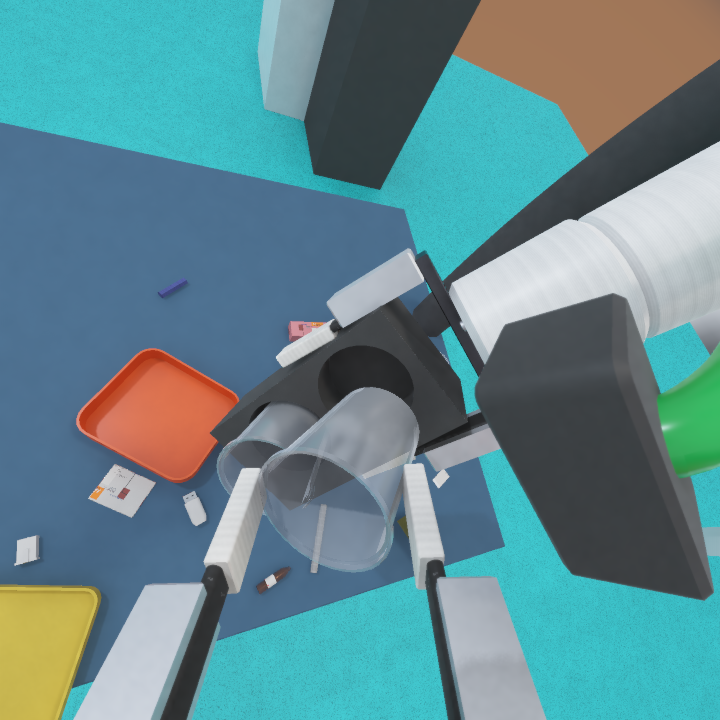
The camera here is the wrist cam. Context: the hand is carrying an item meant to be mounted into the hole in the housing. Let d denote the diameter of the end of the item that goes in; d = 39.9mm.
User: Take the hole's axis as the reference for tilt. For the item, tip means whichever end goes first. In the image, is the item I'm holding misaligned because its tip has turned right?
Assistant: Yes

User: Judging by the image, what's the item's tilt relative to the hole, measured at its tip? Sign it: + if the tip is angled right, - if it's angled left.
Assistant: 13°

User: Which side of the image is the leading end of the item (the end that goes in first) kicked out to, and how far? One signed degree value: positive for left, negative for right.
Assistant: -13°

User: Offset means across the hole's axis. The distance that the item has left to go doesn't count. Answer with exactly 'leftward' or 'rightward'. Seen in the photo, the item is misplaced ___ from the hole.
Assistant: rightward

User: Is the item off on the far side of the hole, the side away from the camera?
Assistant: Yes

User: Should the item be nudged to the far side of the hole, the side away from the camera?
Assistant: No

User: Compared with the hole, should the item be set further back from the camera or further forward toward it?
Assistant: Further forward
